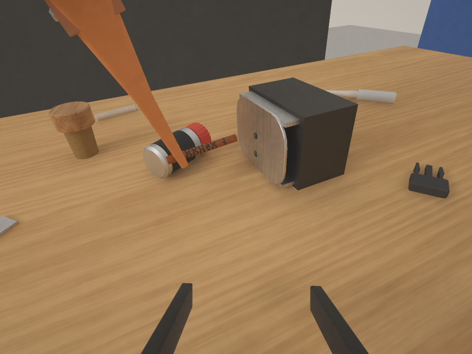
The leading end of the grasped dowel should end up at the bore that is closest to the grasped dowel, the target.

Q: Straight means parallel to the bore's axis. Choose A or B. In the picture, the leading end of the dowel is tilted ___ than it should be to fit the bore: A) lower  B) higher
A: B
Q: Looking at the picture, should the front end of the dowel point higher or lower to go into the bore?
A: lower
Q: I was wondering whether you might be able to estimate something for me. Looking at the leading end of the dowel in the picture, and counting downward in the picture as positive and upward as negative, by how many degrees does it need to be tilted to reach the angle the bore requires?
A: +3.8°
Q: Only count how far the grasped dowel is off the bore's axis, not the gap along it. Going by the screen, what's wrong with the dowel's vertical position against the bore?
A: It's high
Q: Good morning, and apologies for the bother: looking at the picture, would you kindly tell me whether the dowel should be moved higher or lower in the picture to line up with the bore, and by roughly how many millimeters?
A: Lower, by 3 mm
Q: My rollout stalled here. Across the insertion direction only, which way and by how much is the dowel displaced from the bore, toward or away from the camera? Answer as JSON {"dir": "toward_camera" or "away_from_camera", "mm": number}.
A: {"dir": "toward_camera", "mm": 3}
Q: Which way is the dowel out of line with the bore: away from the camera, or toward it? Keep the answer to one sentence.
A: It is out of line toward the camera.
